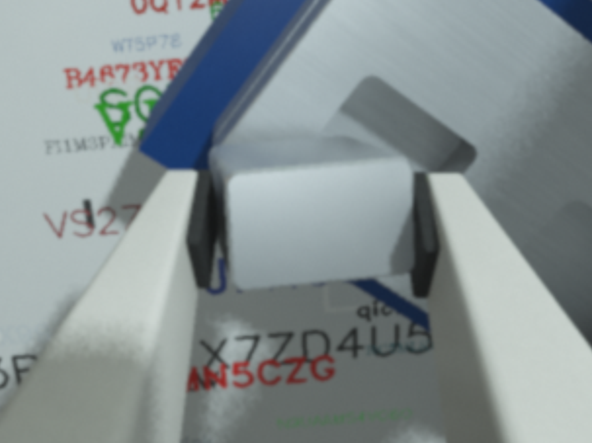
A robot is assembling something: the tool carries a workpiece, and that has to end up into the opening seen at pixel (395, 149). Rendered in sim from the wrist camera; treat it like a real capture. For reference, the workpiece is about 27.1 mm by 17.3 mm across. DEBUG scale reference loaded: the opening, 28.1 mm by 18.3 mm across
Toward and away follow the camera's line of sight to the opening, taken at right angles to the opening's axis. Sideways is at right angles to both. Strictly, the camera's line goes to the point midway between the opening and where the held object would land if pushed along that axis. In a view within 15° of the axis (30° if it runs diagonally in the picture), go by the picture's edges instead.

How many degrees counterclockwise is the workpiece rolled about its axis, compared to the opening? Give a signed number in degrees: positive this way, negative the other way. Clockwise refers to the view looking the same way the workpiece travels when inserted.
37.9
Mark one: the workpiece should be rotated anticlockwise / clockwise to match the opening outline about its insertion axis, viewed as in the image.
clockwise
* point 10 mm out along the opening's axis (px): (412, 171)
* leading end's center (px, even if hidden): (284, 186)
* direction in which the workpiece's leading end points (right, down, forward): [-0.10, -0.09, 0.99]
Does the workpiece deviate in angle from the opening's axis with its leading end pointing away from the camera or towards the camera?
away
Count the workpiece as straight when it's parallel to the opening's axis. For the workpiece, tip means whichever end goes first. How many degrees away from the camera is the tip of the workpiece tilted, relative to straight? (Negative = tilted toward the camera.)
9.3°
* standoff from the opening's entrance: 4 mm
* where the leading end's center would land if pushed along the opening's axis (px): (281, 176)
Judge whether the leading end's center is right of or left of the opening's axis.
left
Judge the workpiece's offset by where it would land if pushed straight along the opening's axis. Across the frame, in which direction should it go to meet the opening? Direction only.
right
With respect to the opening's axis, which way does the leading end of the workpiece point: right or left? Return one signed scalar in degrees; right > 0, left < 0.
-10.7
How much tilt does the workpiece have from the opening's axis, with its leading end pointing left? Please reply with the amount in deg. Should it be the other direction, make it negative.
10.7
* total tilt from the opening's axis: 14.2°
